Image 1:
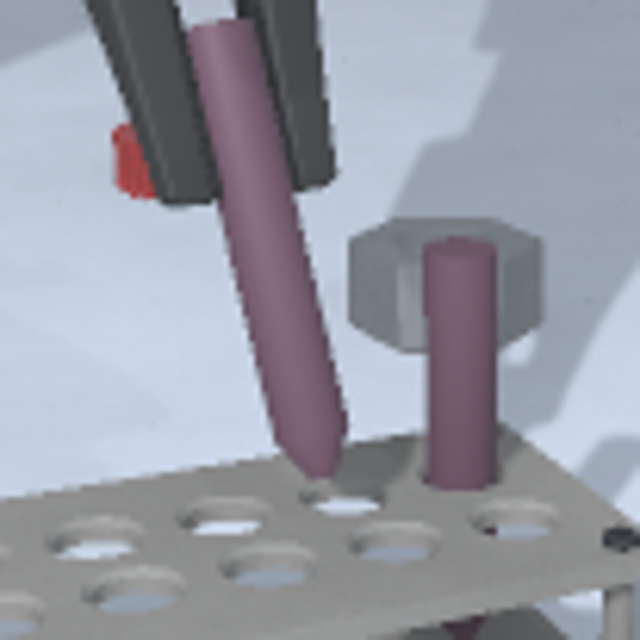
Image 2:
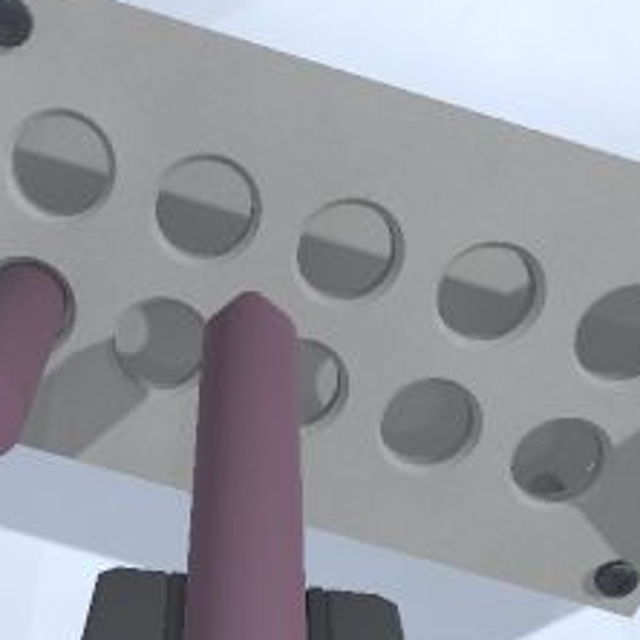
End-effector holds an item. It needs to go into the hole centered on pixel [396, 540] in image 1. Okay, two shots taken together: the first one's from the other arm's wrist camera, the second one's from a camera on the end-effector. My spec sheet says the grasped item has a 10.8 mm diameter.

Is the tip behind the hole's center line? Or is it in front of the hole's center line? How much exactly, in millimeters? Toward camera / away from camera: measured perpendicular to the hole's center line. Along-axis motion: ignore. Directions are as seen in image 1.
3.9 mm behind

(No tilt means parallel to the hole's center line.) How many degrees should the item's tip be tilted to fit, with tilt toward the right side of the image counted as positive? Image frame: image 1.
-12°

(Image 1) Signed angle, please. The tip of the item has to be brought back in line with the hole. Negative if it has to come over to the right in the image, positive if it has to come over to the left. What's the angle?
12°

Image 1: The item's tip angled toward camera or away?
toward
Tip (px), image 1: (323, 478)
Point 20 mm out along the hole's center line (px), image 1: (393, 407)
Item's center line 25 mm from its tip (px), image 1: (280, 304)
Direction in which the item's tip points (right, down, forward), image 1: [0.22, 0.97, 0.10]
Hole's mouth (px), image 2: (204, 212)
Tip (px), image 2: (250, 302)
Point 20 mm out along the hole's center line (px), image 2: (209, 248)
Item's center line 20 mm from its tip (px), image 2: (248, 424)
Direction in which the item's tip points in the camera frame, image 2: [0.11, -0.73, 0.68]
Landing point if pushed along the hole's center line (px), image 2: (245, 284)
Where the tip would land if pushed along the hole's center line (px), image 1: (325, 531)

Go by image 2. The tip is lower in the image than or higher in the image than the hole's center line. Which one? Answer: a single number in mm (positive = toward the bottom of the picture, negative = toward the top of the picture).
9.1

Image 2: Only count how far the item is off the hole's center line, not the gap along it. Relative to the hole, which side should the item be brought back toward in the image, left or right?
Left

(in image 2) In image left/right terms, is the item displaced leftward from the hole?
No
